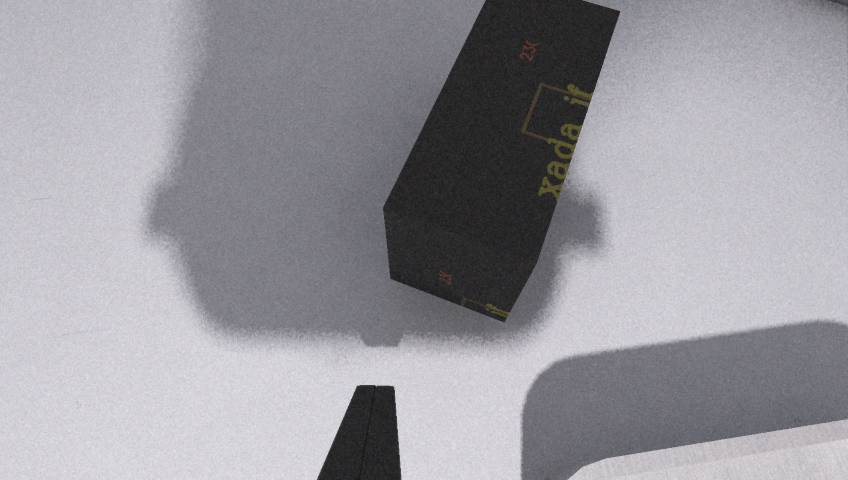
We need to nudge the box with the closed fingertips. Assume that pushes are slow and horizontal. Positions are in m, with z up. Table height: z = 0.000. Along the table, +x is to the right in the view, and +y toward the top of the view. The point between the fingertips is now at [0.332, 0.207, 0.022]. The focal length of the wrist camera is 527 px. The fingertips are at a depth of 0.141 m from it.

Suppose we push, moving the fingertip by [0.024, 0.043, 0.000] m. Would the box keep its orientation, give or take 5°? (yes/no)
yes

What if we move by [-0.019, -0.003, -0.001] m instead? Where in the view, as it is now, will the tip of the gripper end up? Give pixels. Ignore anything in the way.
[306, 408]

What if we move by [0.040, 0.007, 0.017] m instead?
[537, 355]
